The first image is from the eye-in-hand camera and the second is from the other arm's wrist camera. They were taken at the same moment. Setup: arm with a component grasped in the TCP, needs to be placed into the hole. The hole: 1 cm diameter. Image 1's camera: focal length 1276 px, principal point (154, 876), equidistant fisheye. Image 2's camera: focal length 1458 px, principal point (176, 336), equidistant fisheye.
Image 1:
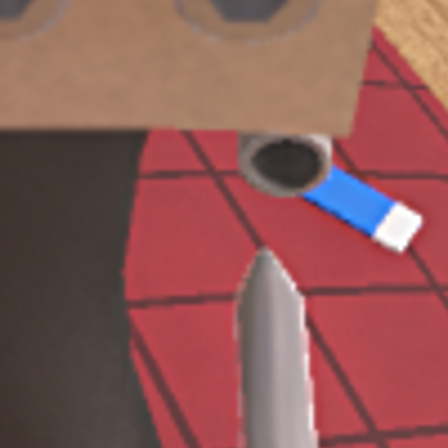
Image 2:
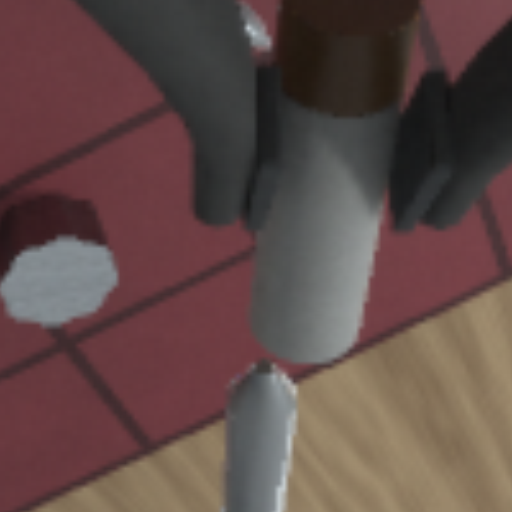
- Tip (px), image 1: (263, 254)
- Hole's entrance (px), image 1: (285, 165)
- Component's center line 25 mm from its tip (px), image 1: (275, 407)
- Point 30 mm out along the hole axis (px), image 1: (298, 321)
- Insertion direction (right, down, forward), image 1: [0.01, -0.96, 0.28]
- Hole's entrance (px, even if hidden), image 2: (304, 320)
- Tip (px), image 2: (265, 366)
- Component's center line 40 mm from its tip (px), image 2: (253, 498)
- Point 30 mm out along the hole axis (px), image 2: (283, 456)
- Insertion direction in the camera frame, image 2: [0.02, -0.59, -0.80]
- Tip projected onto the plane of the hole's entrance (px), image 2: (273, 295)
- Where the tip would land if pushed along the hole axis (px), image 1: (259, 183)
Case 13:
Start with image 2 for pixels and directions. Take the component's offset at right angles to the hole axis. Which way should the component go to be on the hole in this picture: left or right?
right
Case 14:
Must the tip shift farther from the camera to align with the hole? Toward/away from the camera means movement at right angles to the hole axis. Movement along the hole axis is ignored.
No
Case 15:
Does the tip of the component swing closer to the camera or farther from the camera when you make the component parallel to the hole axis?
Farther
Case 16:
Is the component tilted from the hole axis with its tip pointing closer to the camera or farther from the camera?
Closer
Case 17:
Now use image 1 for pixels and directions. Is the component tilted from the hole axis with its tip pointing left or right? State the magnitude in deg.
Left, 1°
